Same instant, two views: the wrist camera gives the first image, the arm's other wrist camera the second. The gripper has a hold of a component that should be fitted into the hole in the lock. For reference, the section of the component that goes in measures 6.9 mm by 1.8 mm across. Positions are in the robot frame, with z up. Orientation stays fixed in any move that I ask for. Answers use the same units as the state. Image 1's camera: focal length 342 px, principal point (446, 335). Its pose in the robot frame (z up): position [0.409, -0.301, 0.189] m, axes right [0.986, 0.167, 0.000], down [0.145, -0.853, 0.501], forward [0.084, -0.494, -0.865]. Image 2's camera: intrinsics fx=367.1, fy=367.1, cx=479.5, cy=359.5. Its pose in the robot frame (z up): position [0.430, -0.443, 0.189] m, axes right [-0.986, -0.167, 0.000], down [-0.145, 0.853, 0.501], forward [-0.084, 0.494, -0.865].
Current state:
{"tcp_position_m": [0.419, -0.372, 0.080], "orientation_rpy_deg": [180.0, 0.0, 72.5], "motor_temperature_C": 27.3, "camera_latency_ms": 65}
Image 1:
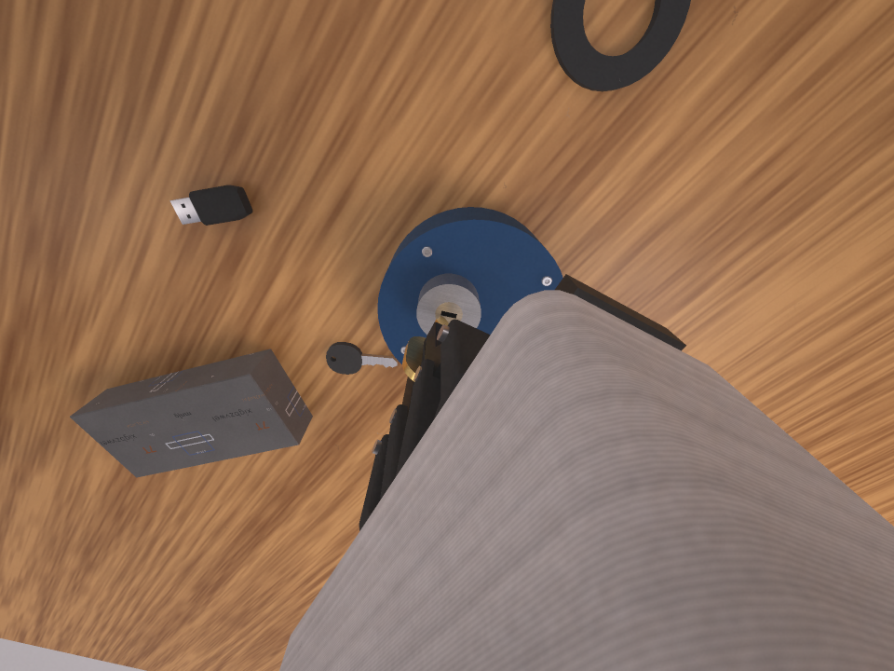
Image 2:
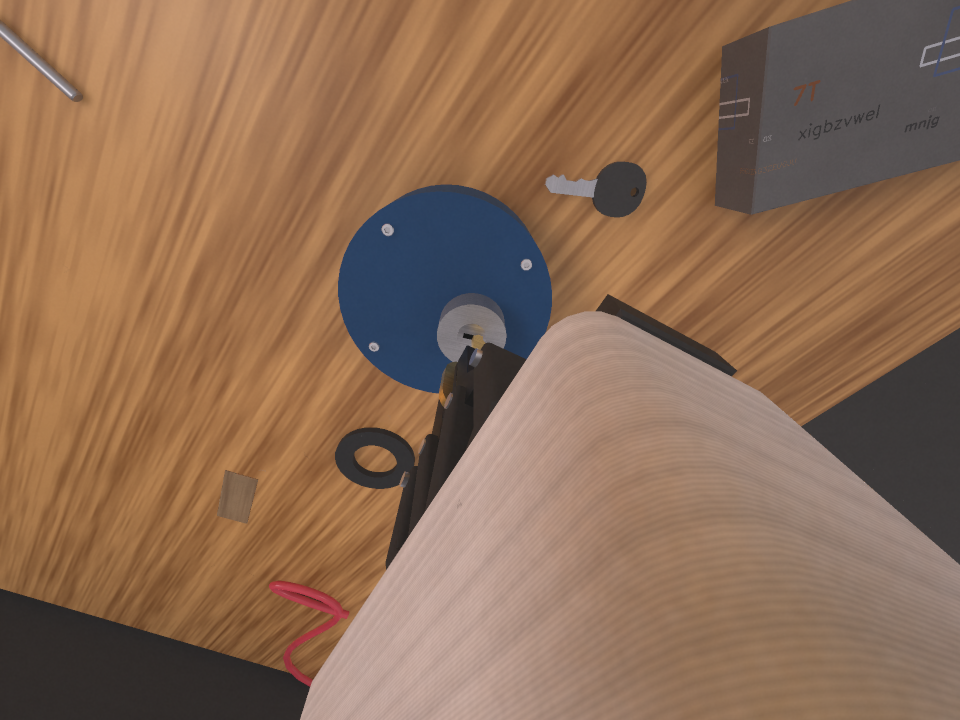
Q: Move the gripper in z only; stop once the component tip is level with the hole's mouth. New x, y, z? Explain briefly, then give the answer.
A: Now at [0.419, -0.372, 0.080]
Move by [0.000, 0.000, -0.002]
x: 0.419 + 0.000 = 0.419
y: -0.372 + 0.000 = -0.372
z: 0.080 - 0.002 = 0.078
Answer: [0.419, -0.372, 0.078]
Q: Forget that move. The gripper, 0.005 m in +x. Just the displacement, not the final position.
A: [0.005, 0.000, 0.000]
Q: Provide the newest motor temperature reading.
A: 27.3 C
